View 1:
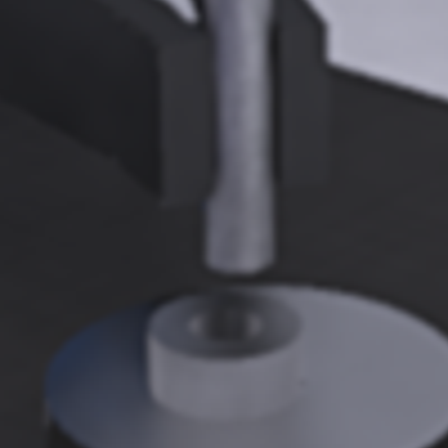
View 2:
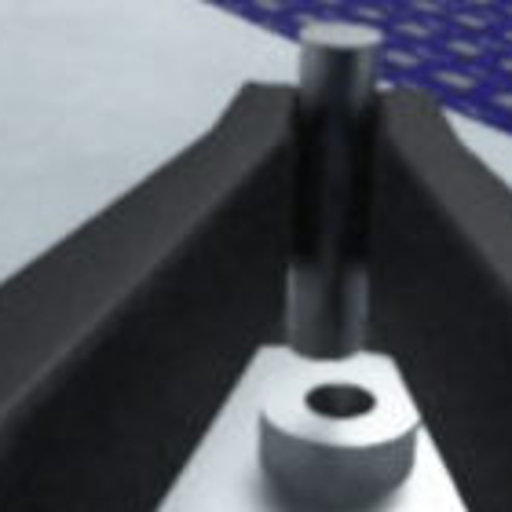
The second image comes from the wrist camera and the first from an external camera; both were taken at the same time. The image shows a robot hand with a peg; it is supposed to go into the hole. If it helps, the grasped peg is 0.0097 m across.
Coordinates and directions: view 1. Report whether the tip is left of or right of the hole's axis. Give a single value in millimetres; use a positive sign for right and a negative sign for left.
2
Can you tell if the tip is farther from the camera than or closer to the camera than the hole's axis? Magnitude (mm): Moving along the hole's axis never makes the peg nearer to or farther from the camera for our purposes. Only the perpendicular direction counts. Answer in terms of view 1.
Farther, 2 mm
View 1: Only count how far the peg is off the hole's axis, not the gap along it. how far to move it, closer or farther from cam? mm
closer, 2 mm
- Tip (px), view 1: (238, 256)
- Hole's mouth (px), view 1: (226, 325)
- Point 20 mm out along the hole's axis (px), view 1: (223, 194)
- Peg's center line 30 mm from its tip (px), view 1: (235, 55)
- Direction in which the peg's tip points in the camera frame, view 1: [0.04, 0.91, 0.42]
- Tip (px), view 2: (324, 344)
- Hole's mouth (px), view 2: (340, 400)
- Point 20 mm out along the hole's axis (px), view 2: (348, 270)
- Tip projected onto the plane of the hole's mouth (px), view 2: (321, 404)
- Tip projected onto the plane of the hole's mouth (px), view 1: (239, 318)
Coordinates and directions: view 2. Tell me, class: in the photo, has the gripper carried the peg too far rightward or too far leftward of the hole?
It has carried it too far leftward.
